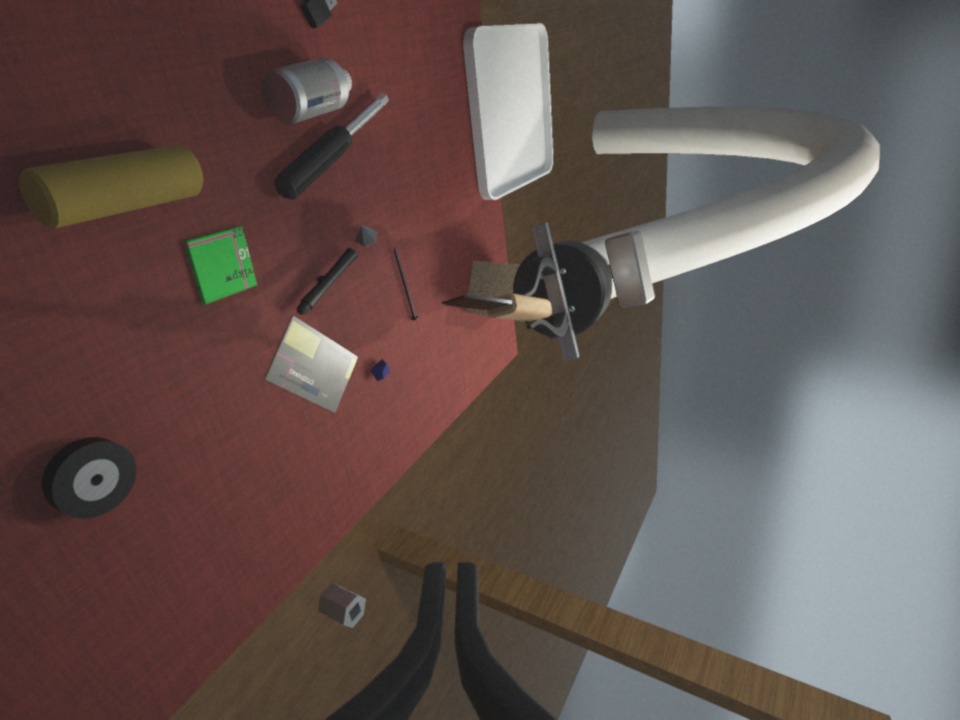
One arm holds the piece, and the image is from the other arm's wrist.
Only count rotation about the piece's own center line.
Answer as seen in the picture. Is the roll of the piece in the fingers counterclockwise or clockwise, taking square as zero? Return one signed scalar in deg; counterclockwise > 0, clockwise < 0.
3.8
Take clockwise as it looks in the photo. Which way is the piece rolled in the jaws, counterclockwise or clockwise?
Counterclockwise
